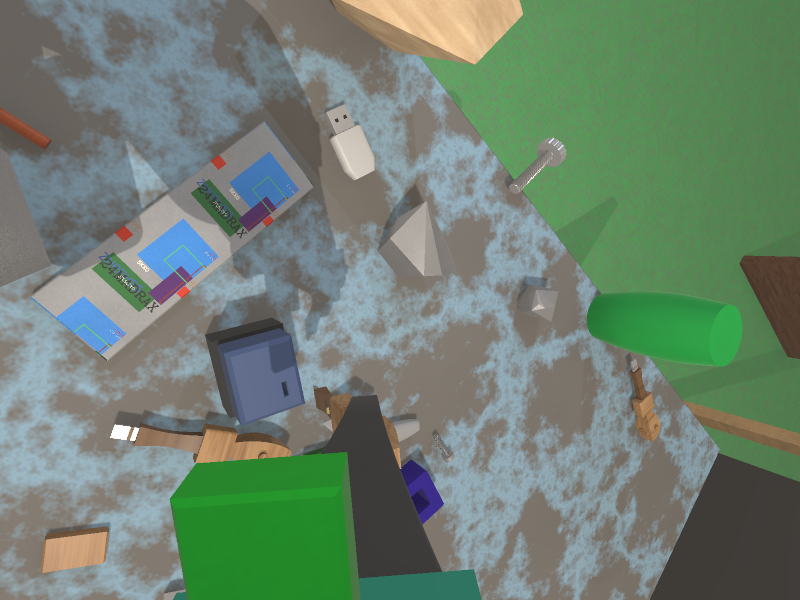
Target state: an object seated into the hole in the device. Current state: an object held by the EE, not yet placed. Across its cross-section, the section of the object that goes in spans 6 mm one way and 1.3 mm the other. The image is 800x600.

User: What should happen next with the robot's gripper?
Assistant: Swing the object's back end 4° to the right, pivoting on its leading end. Turn it 5° anticlockwise, as seen from its back end. Shift the object 13.4 mm to the left and 3.0 mm toward the top of the picture. Then slide it straight in.
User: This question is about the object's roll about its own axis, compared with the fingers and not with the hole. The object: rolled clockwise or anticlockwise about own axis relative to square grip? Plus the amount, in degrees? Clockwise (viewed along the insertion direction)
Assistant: 0°
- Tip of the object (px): [315, 391]
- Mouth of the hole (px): [285, 389]
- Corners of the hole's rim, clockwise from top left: [281, 383], [285, 381], [288, 395], [284, 396]
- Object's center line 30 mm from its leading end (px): [335, 410]
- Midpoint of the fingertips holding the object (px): [367, 433]
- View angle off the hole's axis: 23°
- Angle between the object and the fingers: 25°
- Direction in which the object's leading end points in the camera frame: [-0.44, -0.08, 0.89]
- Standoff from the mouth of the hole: 1.1 mm
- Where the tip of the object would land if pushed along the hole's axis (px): [314, 390]
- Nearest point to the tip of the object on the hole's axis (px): [286, 389]
